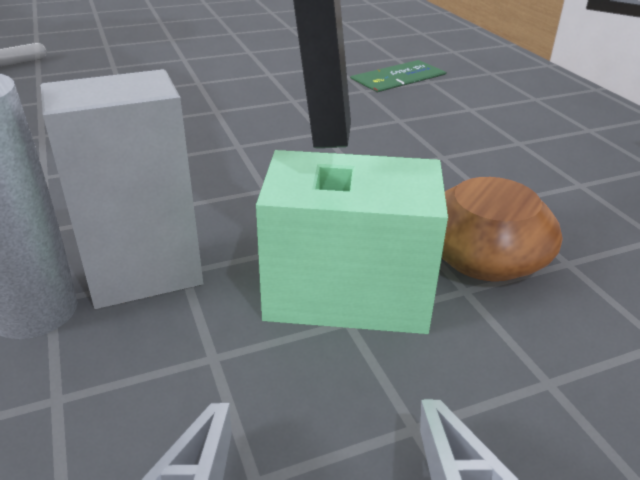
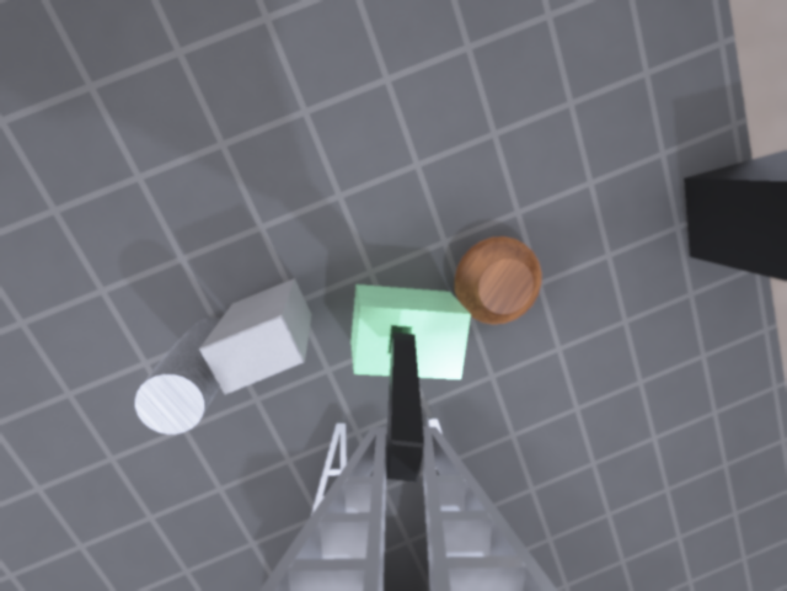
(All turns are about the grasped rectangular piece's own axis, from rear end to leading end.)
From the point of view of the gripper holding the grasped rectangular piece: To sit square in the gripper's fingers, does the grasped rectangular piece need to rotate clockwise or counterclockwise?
counterclockwise

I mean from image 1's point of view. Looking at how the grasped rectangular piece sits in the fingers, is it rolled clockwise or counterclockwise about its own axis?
clockwise

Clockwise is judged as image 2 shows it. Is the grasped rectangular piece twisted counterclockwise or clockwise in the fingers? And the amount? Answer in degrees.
clockwise, 8°
